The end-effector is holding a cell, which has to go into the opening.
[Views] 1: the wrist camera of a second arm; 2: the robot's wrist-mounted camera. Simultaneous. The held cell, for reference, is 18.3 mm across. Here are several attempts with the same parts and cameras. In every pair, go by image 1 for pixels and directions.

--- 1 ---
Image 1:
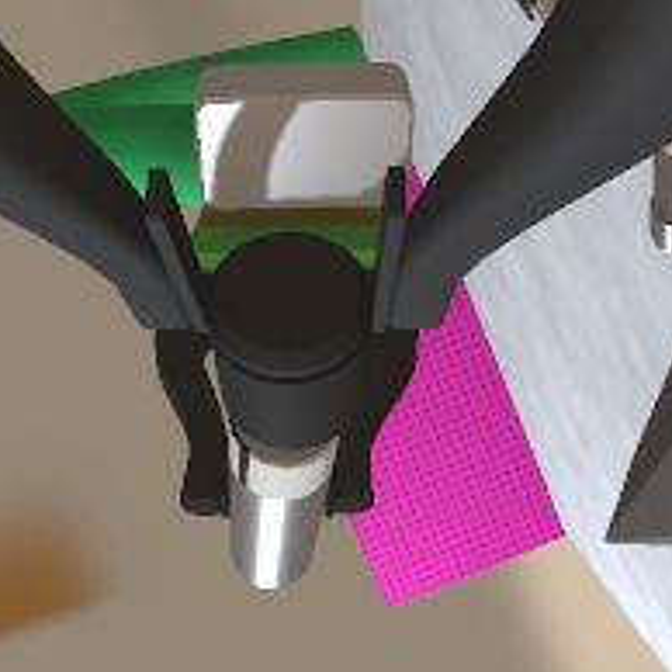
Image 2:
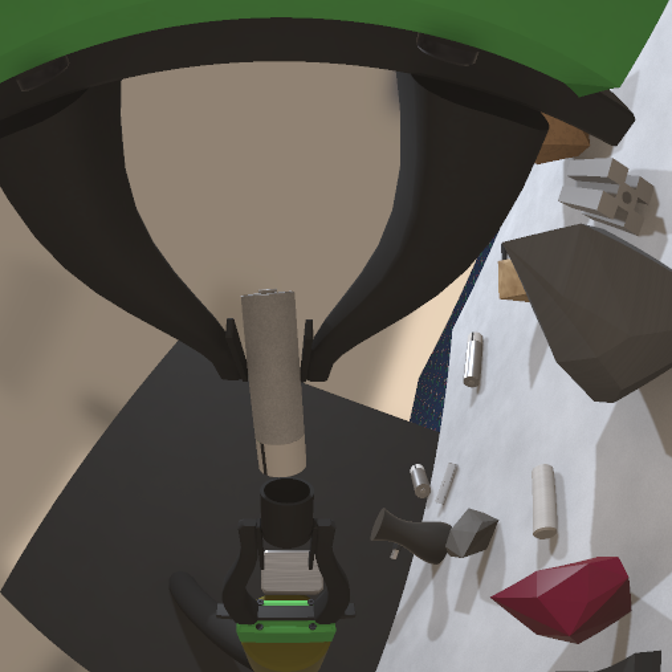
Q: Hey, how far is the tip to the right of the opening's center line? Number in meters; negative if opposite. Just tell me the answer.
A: -0.0016
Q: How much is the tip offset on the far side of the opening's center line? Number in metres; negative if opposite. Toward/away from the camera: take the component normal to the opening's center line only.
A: 0.0010
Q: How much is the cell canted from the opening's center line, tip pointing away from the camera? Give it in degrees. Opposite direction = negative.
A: -1
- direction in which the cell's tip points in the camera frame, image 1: [0.09, -0.57, -0.82]
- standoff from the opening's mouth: 0.0118 m

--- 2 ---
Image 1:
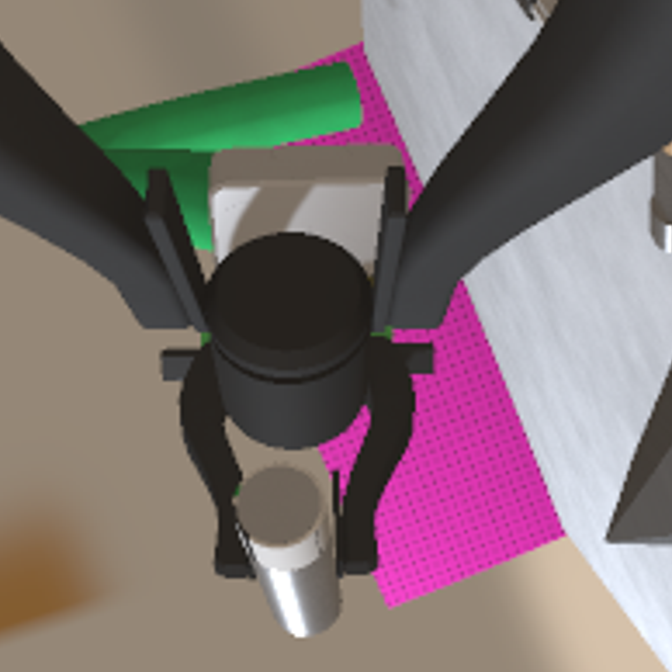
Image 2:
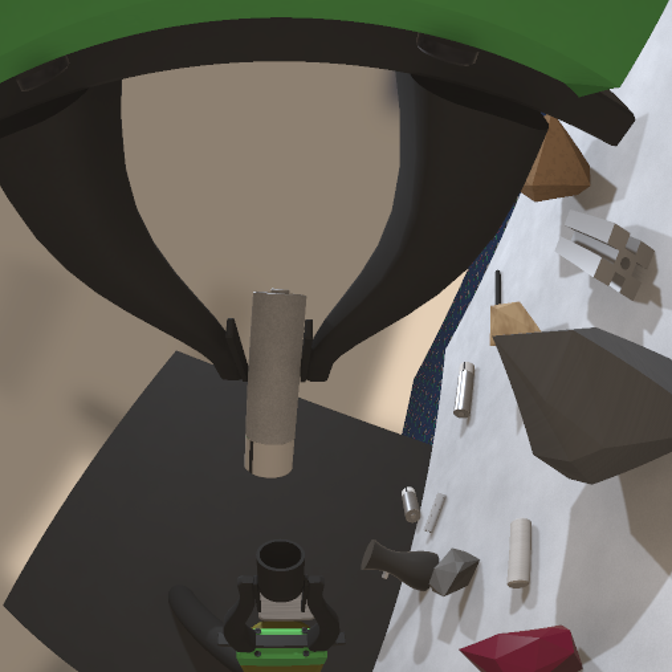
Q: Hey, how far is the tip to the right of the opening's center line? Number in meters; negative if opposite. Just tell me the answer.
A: -0.0045
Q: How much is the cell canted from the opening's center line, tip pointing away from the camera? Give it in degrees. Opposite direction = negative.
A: 1
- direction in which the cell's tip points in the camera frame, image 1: [-0.06, -0.59, -0.81]
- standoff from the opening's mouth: 0.0464 m

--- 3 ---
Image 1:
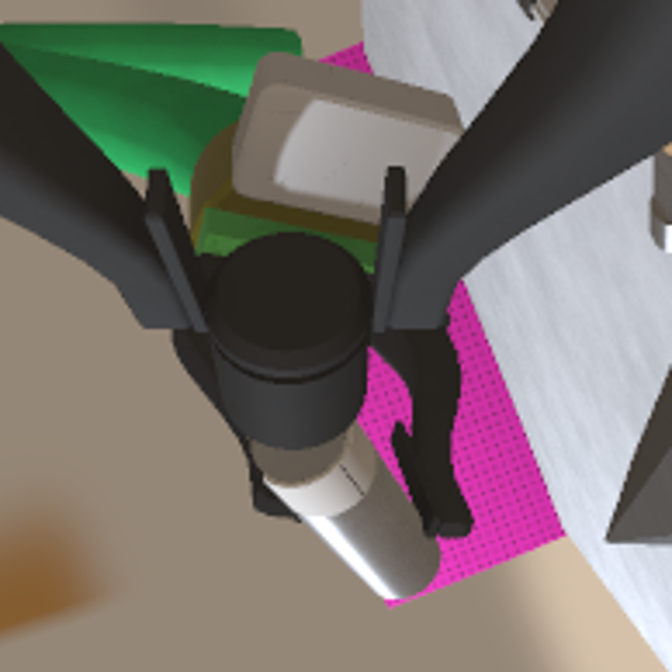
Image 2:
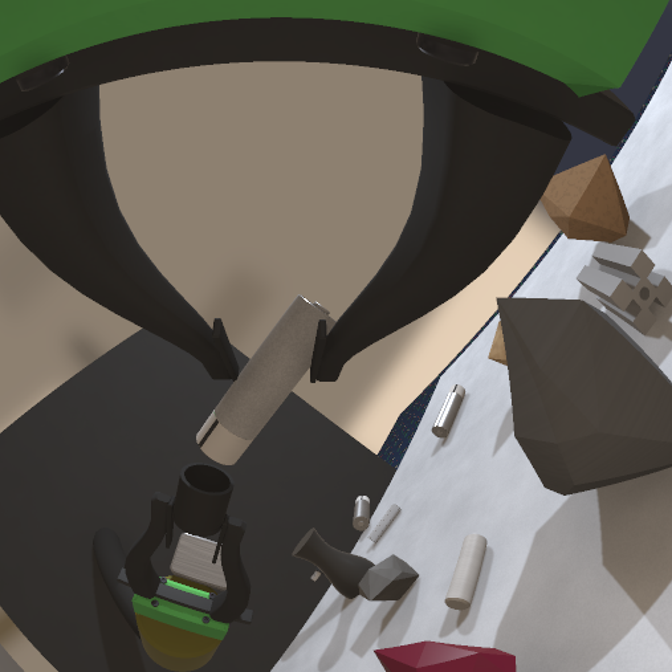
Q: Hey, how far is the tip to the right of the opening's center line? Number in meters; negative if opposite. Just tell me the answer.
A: 0.0001
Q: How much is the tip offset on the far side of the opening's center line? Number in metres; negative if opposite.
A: -0.0019
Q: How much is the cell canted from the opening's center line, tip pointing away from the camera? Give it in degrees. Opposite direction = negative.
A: 2
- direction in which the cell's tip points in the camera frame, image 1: [-0.32, -0.55, -0.77]
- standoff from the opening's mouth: 0.0131 m
